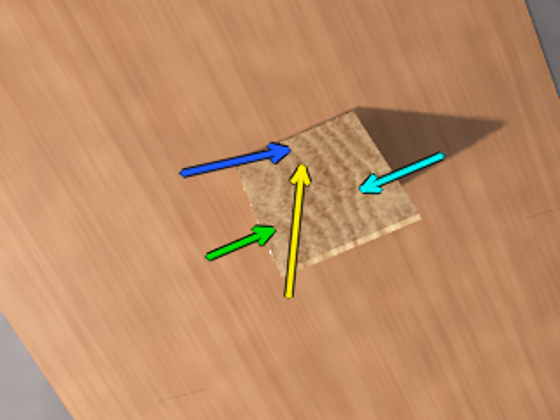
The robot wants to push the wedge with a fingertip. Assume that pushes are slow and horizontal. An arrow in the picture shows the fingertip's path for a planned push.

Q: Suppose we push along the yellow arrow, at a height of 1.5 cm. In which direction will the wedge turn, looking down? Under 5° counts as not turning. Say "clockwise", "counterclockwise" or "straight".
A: clockwise

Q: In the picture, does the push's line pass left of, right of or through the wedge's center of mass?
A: Left of it

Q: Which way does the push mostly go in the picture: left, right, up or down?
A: up

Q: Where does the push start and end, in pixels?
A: From (288, 295) to (301, 168)
